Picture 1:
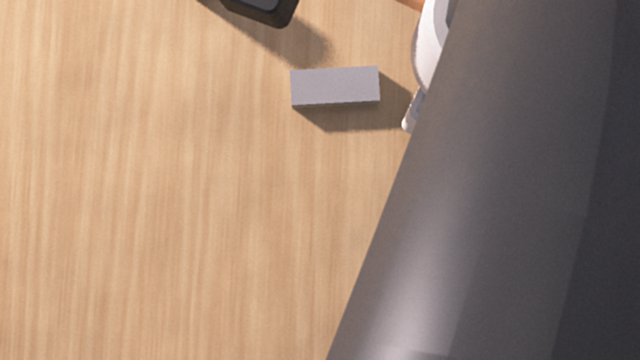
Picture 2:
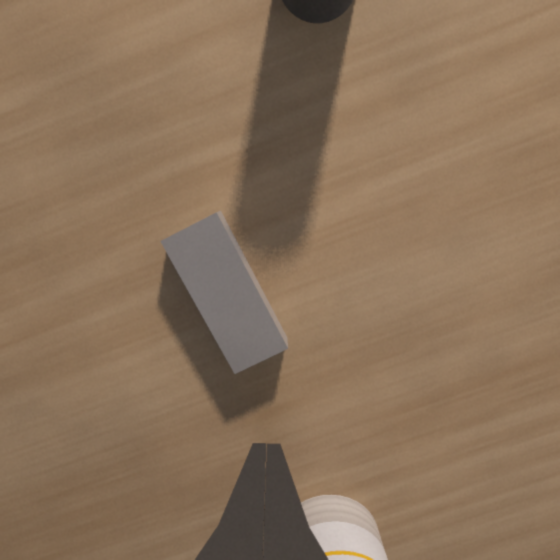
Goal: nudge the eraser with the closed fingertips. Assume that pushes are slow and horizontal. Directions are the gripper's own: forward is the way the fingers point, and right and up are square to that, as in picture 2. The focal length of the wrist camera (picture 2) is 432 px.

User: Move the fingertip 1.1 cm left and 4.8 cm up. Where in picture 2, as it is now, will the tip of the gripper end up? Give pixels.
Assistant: (239, 334)

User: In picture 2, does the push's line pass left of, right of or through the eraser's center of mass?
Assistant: Through it

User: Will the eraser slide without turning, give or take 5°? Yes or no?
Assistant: Yes

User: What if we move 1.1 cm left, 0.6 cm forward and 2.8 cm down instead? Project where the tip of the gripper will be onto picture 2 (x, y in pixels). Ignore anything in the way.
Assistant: (237, 502)

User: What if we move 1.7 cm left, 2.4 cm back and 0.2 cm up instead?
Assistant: (214, 486)

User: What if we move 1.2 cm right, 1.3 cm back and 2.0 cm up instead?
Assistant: (301, 424)

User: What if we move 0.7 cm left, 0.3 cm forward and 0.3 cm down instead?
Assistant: (247, 454)
